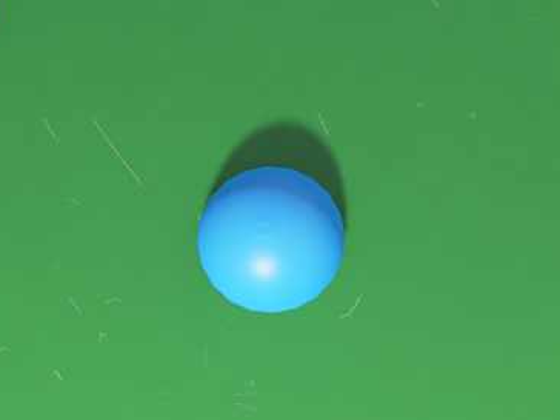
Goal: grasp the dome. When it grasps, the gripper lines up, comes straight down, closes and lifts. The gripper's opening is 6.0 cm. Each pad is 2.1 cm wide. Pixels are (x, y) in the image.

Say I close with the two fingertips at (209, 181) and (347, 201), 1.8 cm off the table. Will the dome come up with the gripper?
No.
